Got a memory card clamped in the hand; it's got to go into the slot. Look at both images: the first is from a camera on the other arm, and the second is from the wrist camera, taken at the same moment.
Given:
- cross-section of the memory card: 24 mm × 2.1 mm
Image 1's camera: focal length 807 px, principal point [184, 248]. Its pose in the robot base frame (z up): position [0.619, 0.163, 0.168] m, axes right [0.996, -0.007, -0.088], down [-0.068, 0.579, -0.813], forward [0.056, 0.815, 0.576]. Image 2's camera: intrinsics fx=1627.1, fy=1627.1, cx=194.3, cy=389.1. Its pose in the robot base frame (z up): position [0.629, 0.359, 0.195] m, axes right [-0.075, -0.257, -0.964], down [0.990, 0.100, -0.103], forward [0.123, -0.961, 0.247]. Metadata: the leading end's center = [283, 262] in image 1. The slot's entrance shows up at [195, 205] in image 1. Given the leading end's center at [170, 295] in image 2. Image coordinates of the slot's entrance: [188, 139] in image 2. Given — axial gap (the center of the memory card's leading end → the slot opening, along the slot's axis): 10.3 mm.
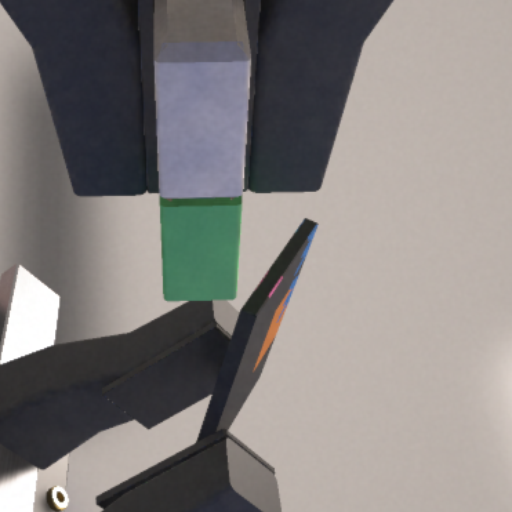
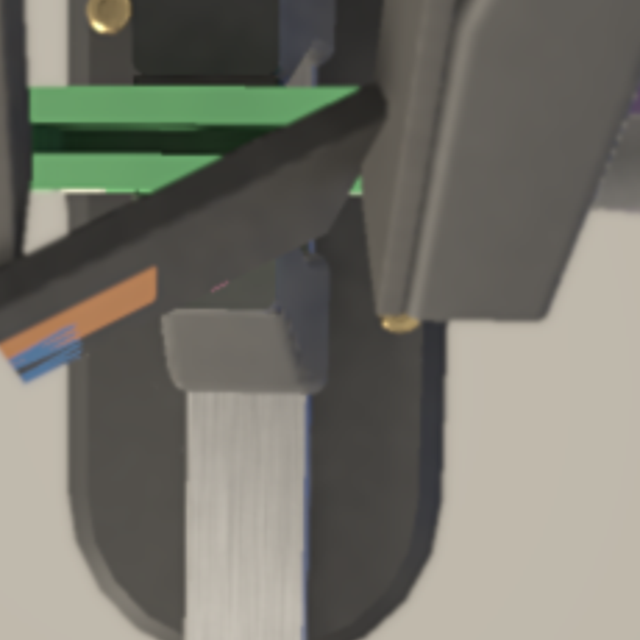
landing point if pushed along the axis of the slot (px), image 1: [290, 203]
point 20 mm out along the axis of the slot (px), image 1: [195, 312]
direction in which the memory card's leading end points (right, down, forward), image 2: [-0.03, 0.10, 0.99]
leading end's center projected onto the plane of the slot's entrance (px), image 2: [186, 288]
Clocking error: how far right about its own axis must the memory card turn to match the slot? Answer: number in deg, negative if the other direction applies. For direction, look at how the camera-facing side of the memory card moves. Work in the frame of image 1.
28.2
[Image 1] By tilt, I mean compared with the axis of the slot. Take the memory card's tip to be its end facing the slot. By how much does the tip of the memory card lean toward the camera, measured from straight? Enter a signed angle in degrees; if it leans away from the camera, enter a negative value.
-9.3°
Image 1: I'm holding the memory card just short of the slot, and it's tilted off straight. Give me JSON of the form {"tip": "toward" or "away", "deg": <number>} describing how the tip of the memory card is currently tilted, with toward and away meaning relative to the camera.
{"tip": "away", "deg": 9.3}
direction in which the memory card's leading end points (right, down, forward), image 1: [0.20, -0.77, -0.60]
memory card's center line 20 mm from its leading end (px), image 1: [244, 368]
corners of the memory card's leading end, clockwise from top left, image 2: [11, 358], [313, 207], [326, 233], [24, 385]
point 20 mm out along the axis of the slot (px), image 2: [153, 127]
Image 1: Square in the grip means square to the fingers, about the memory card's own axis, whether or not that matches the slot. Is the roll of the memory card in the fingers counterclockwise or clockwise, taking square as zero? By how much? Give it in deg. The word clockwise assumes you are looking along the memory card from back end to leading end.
28.2° counterclockwise
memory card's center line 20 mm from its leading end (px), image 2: [175, 242]
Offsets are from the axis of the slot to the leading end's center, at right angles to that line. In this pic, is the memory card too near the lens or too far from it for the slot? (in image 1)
Too far
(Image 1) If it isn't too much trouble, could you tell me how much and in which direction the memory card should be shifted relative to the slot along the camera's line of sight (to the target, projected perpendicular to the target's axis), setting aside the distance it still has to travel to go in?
1.3 mm toward the camera
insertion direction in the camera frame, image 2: [0.11, -0.11, 0.99]
